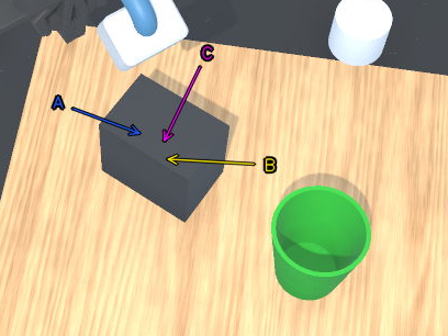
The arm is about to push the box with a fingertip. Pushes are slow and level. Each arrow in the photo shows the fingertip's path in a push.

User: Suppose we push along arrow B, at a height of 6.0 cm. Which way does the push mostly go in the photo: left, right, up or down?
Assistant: left

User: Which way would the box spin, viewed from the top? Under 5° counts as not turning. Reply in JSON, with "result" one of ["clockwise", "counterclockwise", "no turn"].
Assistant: {"result": "clockwise"}
